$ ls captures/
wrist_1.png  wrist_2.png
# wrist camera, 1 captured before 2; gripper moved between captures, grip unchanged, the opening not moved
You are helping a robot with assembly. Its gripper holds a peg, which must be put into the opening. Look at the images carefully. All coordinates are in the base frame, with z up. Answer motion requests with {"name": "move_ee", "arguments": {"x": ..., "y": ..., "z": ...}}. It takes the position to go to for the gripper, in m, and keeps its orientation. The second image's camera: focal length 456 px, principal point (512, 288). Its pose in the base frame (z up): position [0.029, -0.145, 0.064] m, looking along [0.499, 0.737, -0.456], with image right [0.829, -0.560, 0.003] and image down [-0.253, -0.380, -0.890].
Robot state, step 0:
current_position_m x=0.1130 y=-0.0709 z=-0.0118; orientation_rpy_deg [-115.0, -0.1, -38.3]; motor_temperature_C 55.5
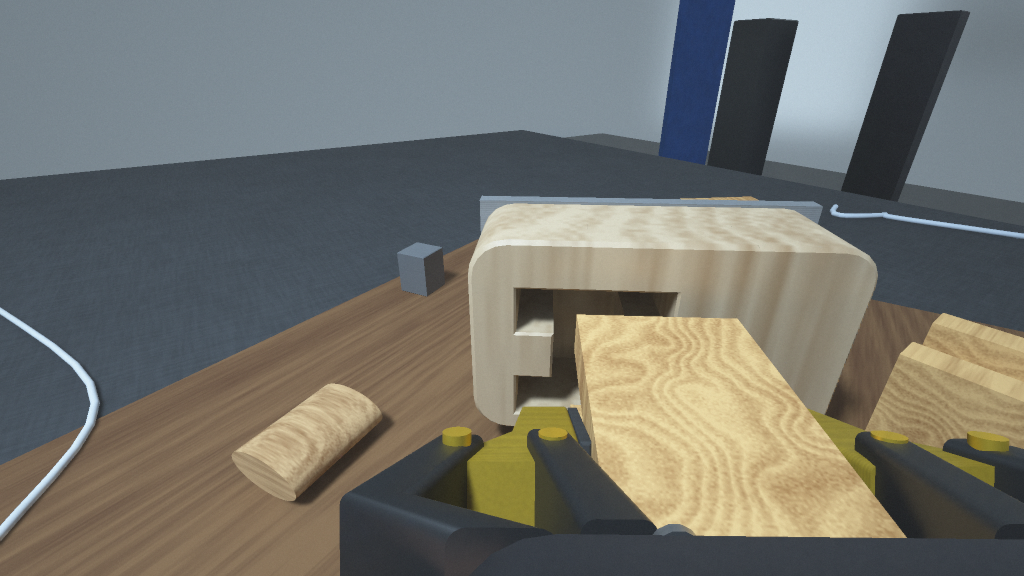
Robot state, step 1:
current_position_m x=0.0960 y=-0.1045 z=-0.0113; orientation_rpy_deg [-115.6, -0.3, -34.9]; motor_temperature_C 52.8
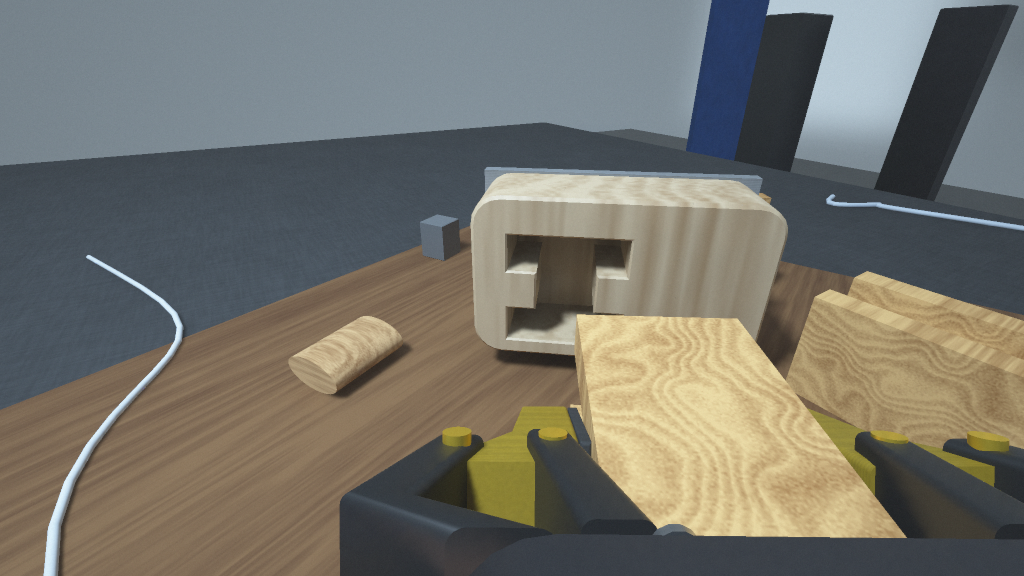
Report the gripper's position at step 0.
x=0.1130 y=-0.0709 z=-0.0118
